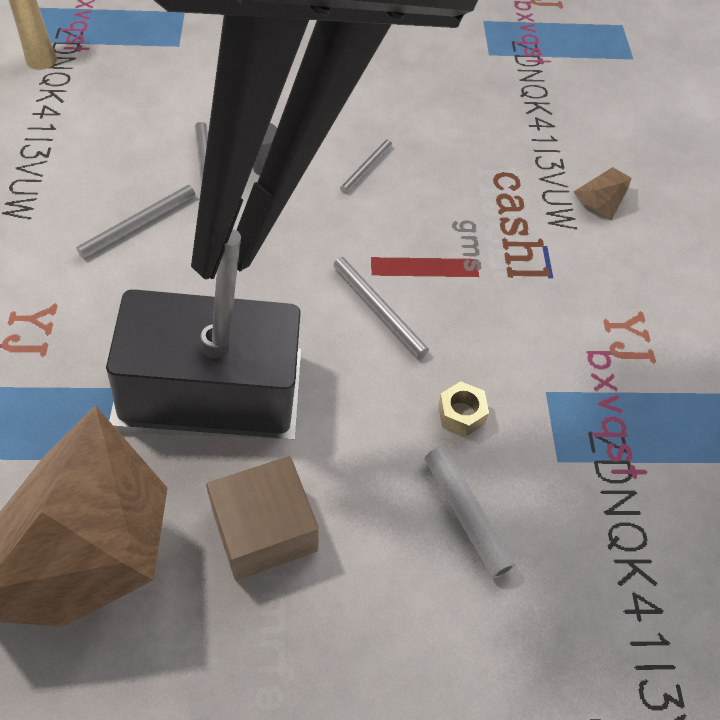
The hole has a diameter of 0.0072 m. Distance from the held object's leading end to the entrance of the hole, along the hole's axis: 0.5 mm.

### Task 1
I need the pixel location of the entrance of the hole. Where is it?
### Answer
(214, 335)
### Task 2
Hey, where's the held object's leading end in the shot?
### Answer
(220, 338)
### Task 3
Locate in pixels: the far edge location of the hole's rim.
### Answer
(214, 327)
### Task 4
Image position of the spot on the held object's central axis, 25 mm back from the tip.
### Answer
(223, 304)
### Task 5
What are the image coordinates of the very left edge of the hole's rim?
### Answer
(205, 335)
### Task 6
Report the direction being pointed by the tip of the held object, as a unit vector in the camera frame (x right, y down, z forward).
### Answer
[-0.19, 0.48, 0.86]
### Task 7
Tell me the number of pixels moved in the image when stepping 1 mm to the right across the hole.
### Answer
2.6
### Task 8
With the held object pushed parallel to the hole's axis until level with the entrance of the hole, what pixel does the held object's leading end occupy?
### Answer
(220, 339)
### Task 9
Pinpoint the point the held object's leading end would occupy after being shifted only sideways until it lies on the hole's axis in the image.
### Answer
(214, 334)
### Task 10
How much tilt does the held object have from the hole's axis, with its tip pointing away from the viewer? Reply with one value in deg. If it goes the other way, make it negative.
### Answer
5
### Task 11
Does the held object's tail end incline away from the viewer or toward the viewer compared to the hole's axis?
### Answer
Toward
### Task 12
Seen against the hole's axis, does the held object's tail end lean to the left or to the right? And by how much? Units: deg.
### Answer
3° right
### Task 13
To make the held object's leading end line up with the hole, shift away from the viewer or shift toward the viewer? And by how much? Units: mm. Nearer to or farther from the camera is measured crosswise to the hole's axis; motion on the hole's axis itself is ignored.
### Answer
2.3 mm away
